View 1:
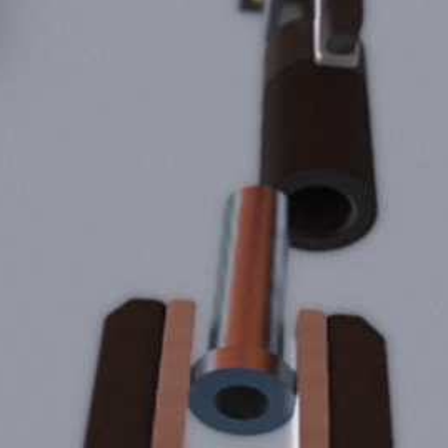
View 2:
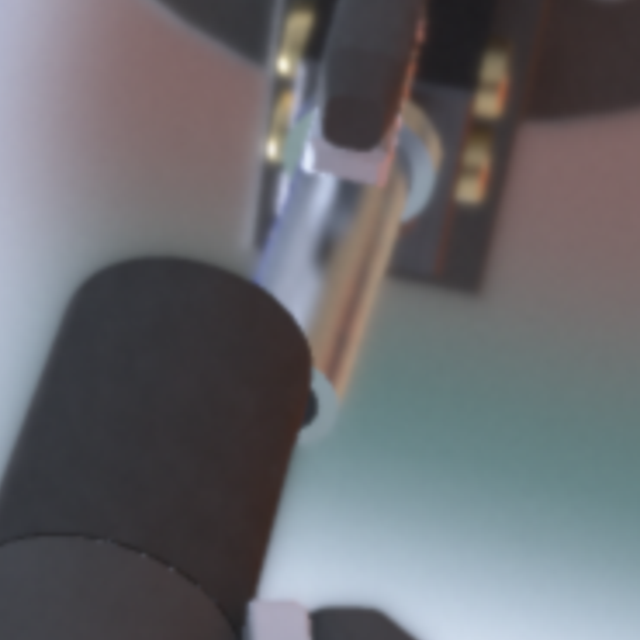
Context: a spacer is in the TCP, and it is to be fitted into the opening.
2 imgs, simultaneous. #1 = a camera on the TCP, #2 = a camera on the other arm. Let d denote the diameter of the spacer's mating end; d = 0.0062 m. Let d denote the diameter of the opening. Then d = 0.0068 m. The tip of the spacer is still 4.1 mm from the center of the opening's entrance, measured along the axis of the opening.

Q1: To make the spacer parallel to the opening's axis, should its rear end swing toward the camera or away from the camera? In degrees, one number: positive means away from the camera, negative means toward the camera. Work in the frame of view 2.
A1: -2

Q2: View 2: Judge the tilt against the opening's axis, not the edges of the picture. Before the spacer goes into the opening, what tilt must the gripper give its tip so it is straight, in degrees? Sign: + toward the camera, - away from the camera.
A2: -2°

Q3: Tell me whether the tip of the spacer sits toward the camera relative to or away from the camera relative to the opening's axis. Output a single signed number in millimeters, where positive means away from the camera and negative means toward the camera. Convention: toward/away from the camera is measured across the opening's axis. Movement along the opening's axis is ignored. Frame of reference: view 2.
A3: 6

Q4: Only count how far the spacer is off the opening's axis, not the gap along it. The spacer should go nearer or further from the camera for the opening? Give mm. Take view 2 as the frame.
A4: Nearer, 6 mm.
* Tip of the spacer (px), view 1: (257, 210)
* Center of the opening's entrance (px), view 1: (317, 212)
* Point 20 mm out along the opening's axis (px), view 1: (321, 392)
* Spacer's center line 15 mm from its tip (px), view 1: (246, 340)
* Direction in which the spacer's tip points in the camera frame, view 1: [0.06, -0.58, 0.81]
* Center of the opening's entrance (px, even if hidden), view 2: (185, 351)
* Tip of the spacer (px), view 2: (276, 399)
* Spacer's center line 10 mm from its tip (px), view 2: (321, 269)
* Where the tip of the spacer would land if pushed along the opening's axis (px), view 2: (259, 461)
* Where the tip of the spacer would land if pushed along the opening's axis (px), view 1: (259, 177)

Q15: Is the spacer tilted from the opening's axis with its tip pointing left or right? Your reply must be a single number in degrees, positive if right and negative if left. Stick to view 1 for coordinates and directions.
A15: 2
